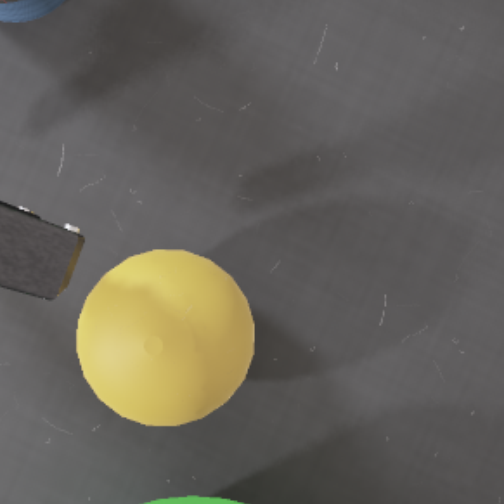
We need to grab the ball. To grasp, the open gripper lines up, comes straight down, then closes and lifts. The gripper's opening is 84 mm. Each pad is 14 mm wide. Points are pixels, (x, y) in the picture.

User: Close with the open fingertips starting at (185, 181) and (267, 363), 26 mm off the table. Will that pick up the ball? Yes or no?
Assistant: No
